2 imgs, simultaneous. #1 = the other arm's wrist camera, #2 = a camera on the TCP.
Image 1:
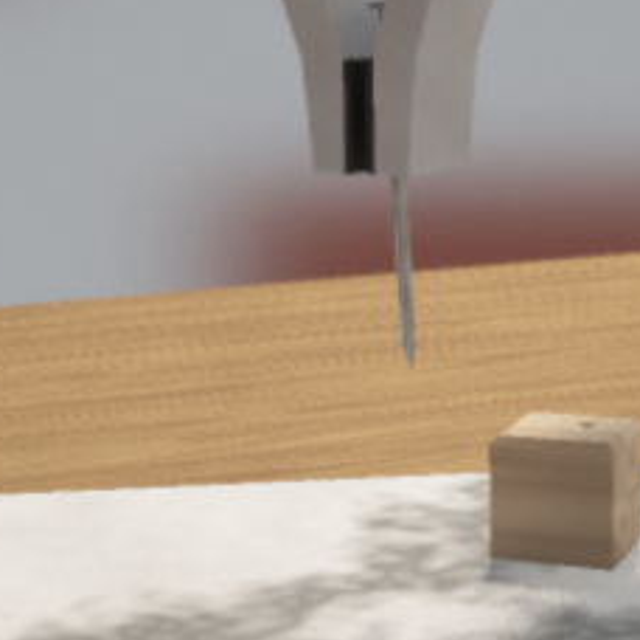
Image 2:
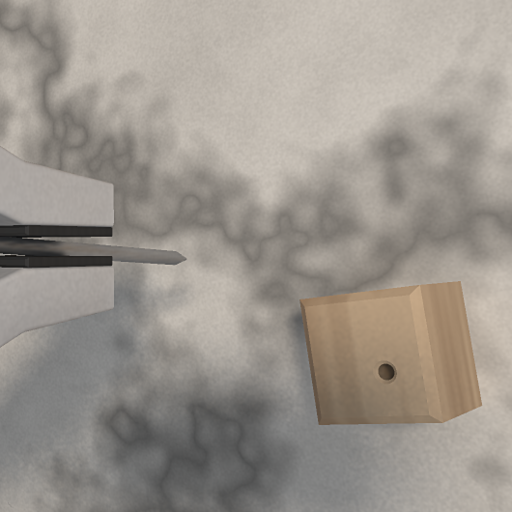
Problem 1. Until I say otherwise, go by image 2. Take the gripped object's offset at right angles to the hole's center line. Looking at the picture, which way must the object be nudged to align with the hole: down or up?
Down

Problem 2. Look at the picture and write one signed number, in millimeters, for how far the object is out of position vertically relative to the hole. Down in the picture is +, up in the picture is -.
-24.0 mm

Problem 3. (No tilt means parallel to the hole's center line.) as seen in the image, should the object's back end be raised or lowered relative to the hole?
it should be lowered.

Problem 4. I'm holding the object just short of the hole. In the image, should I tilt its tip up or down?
Up

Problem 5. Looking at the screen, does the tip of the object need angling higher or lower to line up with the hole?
Higher

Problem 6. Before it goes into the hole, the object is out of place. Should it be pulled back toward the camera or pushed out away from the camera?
Pulled back

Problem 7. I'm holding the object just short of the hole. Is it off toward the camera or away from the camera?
It's off away from the camera.

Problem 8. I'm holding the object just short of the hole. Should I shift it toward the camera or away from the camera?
I should shift it toward the camera.
